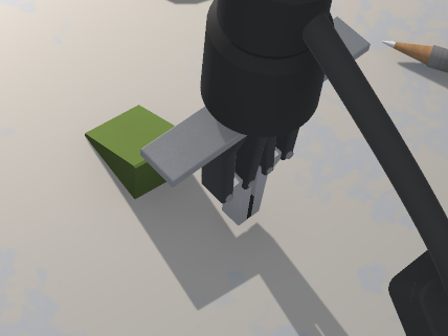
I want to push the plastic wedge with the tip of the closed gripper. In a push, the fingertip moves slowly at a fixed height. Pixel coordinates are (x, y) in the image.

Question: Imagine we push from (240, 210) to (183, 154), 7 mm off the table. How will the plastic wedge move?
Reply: It slides, and turns counterclockwise by about 15° (seen from above).
